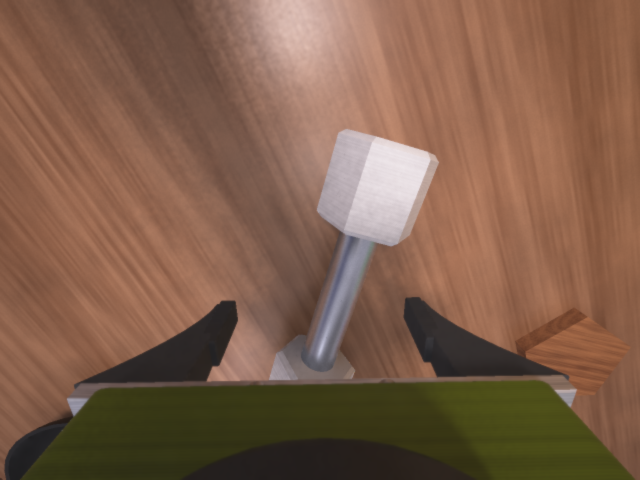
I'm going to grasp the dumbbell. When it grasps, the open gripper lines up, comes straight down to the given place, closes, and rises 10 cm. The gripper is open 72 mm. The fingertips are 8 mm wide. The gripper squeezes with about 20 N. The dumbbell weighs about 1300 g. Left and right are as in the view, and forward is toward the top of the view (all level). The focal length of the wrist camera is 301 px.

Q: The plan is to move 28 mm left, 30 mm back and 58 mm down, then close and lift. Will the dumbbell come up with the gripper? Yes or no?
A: No
